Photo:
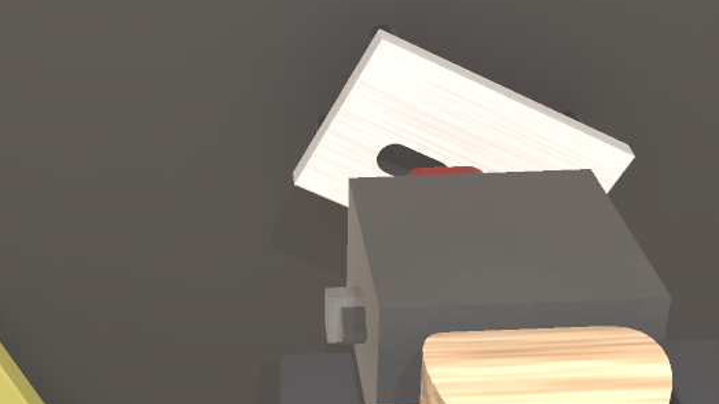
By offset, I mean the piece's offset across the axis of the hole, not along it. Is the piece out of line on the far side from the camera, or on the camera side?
On the camera side, 5.9 mm.
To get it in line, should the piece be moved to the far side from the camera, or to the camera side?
To the far side from the camera, 5.9 mm.
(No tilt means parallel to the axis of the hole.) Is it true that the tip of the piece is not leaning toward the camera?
Yes
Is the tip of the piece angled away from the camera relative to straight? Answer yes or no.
yes
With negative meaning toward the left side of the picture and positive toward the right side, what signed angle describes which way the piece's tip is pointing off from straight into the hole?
-1.9°
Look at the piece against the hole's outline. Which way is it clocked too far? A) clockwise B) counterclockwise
B
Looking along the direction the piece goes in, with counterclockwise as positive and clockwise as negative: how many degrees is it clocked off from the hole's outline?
27.8°
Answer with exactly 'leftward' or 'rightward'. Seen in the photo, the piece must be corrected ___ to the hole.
leftward
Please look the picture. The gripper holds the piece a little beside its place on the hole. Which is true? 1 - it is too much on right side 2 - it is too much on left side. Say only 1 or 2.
1
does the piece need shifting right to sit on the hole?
no
